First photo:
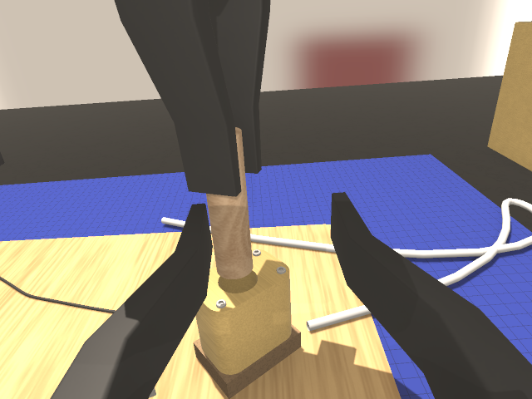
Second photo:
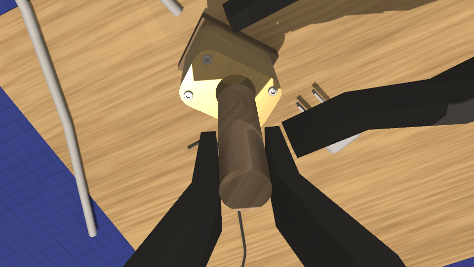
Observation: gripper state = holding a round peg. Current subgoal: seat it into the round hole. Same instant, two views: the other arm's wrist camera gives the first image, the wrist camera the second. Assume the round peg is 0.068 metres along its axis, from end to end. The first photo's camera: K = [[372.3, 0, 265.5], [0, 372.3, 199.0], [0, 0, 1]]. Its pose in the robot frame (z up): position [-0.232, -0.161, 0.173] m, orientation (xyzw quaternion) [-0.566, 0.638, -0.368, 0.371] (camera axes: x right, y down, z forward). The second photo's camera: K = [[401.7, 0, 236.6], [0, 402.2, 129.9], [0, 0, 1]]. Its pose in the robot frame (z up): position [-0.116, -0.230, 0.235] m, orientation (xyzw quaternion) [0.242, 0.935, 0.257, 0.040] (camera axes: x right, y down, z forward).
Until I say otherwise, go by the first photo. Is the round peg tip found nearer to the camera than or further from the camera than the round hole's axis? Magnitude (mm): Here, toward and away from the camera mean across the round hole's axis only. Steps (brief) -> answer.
The first photo: leading end at [234, 267], round hole at [237, 279]
The second photo: leading end at [236, 101], round hole at [235, 93]
Let g be the gap along the axis, d the offset away from the first photo's camera, and s the offset to the right in the first photo
s ≈ -0.8 mm
In the first photo it looks 5.9 mm out along the axis: 0.78 g + 0.63 d = 5.9
In the second photo it looks 0.0 mm across the axis (right is positive): -0.9 d - 0.44 s = 0.0
Solving: g = 7.2 mm, d = 0.4 mm
So: 0.4 mm further
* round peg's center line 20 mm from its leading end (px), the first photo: [231, 233]
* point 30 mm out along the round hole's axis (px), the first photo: [232, 228]
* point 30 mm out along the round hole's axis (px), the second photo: [238, 122]
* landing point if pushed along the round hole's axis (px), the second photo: [235, 94]
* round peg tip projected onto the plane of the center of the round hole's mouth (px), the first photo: [236, 279]
